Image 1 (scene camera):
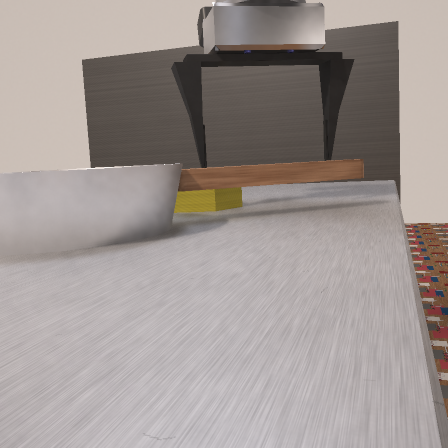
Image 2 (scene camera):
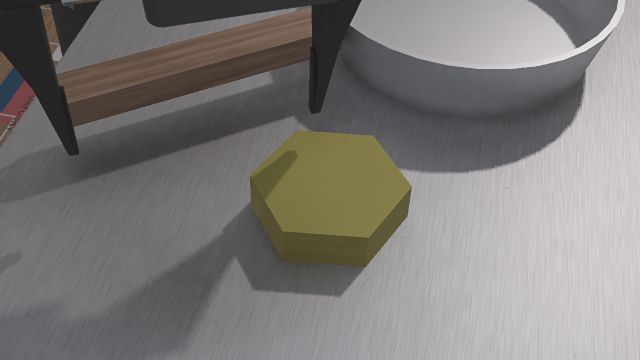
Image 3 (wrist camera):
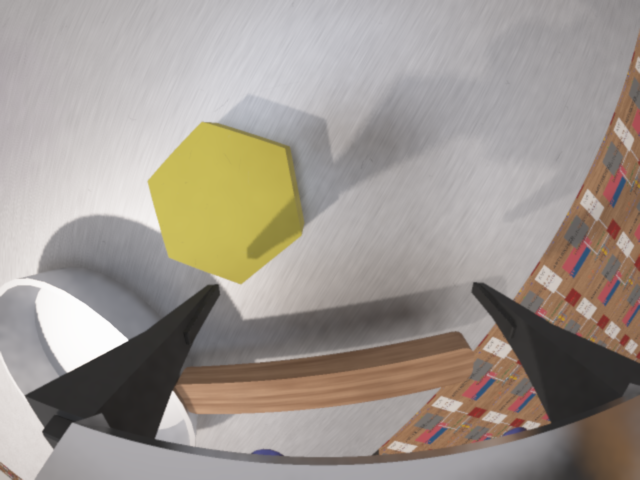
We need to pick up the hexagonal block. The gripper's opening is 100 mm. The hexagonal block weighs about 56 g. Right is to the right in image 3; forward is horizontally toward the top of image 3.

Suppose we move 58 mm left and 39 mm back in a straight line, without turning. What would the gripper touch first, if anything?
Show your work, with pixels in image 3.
Path of the gripper's tip: [349, 290] to [215, 363]
Height above the table: 35 mm to 35 mm
After 51 mm, a finger hits the pan at [133, 347].
Answer: The pan
